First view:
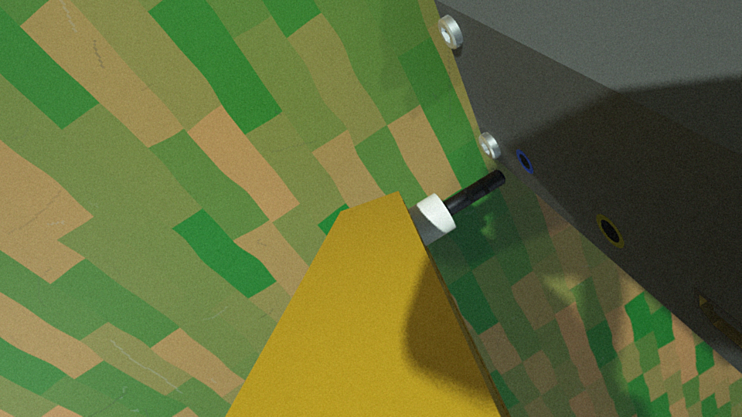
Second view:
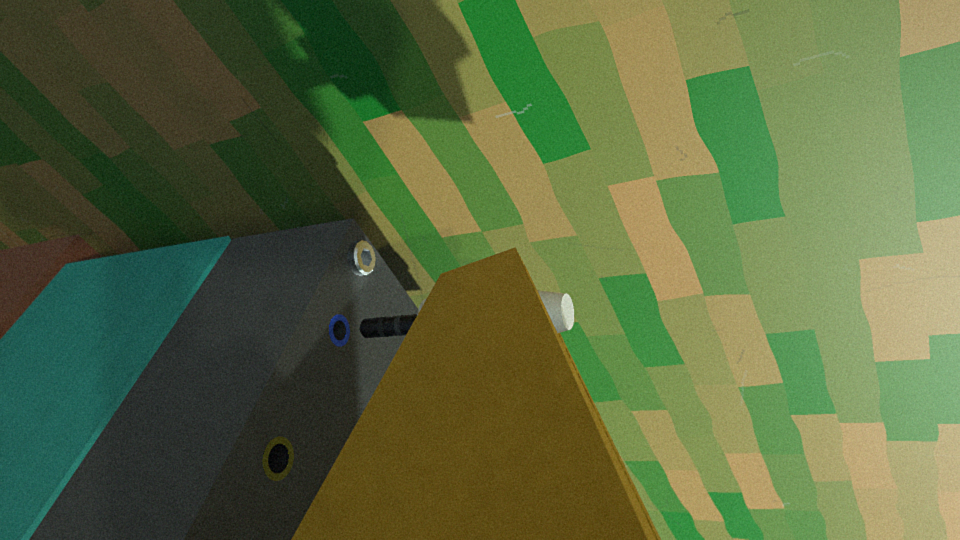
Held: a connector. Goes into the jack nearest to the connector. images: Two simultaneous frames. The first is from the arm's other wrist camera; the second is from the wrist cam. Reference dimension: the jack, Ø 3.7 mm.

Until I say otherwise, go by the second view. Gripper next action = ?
It's lined up and straight, so slide it straight in.
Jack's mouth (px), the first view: (524, 161)
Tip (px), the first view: (502, 175)
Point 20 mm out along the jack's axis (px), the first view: (442, 211)
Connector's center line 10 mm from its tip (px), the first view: (461, 200)
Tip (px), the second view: (363, 328)
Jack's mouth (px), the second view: (339, 330)
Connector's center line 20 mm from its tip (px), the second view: (461, 320)
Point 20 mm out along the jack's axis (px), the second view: (433, 323)
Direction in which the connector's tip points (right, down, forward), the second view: [-0.88, 0.11, 0.46]
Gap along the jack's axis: 5.5 mm
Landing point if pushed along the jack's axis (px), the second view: (339, 330)
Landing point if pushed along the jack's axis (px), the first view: (524, 161)

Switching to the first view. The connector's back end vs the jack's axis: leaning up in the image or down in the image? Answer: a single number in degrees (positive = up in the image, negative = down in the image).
0

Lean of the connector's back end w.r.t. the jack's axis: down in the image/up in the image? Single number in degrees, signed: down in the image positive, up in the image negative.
0
